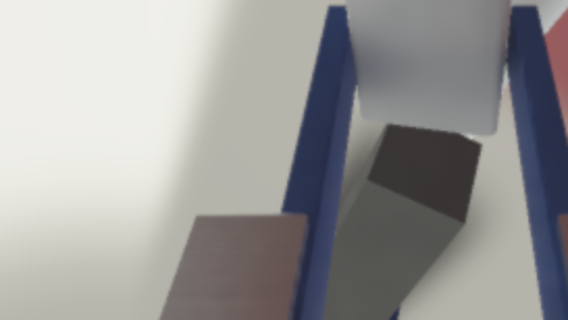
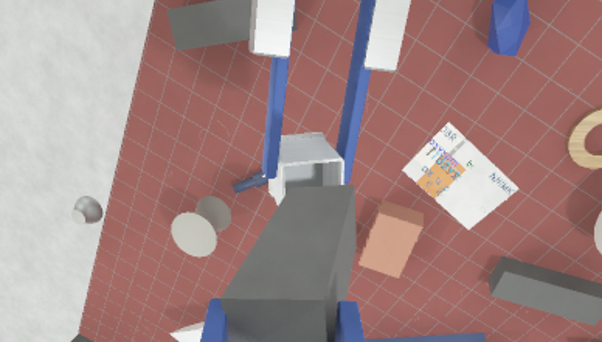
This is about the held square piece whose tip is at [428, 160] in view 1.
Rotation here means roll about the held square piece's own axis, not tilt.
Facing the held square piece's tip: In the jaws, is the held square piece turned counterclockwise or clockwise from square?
clockwise
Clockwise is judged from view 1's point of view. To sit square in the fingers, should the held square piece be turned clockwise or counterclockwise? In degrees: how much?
counterclockwise, 7°
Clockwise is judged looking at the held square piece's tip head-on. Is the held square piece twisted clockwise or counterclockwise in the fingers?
clockwise
